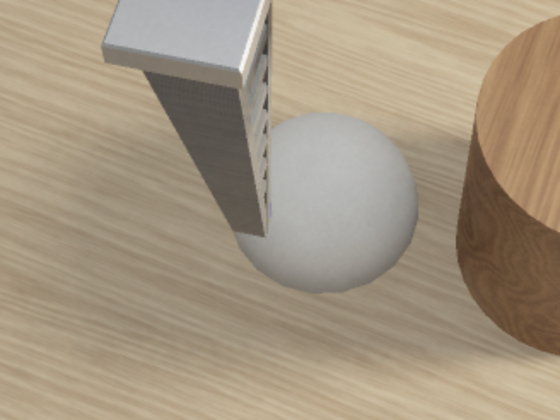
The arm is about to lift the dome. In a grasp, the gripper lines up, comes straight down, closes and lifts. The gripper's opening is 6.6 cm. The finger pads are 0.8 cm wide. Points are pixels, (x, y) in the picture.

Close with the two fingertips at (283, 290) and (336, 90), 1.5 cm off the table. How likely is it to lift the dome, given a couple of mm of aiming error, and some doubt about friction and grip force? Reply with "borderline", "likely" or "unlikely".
borderline
